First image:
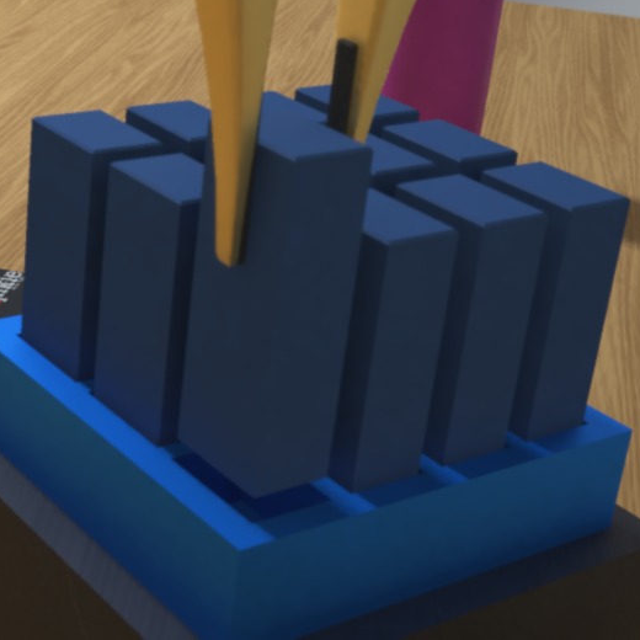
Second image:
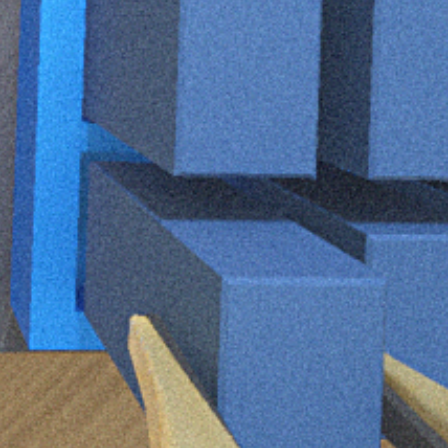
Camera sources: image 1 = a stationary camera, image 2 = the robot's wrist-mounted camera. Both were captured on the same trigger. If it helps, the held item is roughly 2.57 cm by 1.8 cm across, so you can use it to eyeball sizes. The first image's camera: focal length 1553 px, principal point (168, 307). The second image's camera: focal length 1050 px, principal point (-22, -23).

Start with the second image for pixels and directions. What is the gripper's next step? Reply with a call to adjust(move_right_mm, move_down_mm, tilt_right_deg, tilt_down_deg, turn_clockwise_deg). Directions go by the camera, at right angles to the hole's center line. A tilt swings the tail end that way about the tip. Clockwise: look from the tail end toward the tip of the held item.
adjust(0.3, 0.2, 0, 0, 0)
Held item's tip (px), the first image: (250, 460)
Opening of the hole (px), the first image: (250, 479)
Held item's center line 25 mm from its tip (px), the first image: (264, 346)
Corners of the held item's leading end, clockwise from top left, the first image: (181, 441), (247, 424), (321, 478), (253, 498)
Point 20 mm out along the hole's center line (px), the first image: (260, 389)
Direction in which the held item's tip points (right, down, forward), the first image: [-0.08, 0.91, 0.40]
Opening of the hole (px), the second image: (133, 232)
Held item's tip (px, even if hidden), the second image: (138, 237)
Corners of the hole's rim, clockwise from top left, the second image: (80, 151), (192, 153), (186, 312), (74, 311)
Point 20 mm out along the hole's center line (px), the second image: (166, 264)
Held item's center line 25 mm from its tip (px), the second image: (181, 280)
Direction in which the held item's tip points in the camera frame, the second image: [-0.10, -0.01, 1.00]
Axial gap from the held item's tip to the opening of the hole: 4 mm
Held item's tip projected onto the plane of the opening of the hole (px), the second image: (132, 231)
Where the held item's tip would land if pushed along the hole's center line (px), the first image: (248, 478)
